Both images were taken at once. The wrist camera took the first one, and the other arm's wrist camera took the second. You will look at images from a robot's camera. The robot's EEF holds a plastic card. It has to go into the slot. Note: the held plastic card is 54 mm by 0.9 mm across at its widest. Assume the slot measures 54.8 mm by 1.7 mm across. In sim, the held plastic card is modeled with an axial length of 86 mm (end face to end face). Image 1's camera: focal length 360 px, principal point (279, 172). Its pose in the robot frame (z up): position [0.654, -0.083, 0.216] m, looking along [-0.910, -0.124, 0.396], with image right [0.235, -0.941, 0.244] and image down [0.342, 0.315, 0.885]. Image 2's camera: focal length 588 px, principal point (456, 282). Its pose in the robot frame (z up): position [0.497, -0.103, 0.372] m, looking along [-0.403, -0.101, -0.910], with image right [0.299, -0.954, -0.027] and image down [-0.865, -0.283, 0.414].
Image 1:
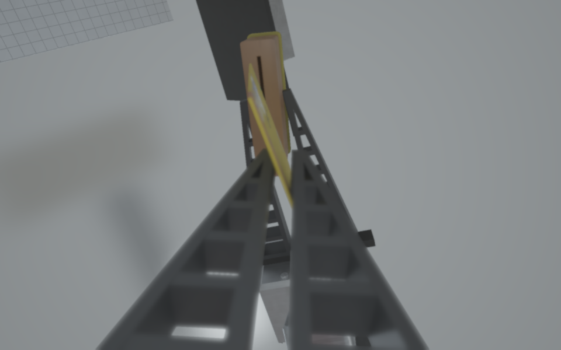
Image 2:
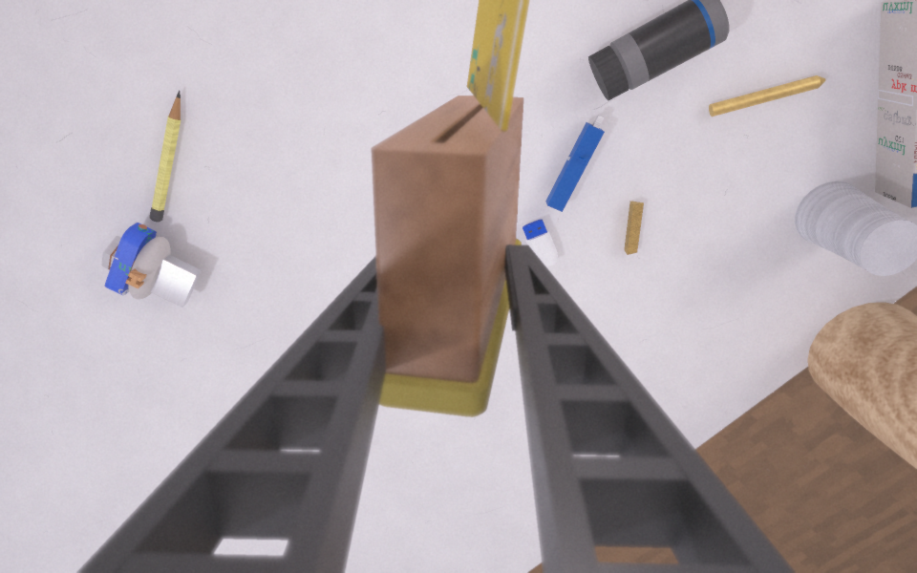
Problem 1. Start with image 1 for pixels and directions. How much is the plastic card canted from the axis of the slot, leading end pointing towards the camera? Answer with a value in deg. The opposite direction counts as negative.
-4

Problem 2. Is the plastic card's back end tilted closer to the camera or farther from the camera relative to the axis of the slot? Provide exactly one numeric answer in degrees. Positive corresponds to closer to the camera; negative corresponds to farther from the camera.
4

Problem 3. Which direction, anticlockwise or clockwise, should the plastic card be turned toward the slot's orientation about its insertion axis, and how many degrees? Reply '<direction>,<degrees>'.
clockwise,15

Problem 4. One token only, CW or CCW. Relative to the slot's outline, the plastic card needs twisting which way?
CW

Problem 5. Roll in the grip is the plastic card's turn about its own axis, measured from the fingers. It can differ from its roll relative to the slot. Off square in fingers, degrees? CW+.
-22°

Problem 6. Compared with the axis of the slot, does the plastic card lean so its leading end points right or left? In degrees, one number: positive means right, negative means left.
-6
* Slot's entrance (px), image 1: (265, 113)
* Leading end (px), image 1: (270, 117)
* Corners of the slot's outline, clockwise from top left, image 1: (256, 58), (260, 57), (272, 163), (268, 163)
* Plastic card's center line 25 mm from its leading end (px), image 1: (273, 130)
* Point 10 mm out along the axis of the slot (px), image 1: (263, 119)
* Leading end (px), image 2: (482, 104)
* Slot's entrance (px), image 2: (467, 116)
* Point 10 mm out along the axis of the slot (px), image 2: (468, 58)
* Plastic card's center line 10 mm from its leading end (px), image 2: (491, 46)
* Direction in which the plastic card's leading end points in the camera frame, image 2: [-0.14, 0.91, 0.40]
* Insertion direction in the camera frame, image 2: [-0.01, 0.92, 0.40]
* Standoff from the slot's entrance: 2.3 mm
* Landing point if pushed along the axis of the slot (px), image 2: (481, 117)
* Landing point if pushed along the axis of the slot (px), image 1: (270, 115)

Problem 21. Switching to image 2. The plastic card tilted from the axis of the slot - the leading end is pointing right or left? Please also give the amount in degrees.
7° left

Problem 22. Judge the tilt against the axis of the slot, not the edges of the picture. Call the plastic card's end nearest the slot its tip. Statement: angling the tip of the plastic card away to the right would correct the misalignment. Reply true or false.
true
